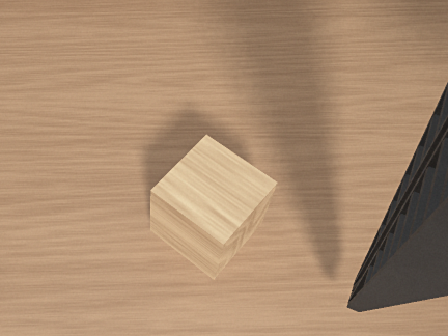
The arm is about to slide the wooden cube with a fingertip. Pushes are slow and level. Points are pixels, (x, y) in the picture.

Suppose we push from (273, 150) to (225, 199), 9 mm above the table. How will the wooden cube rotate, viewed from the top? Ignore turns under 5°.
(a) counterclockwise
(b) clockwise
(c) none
c
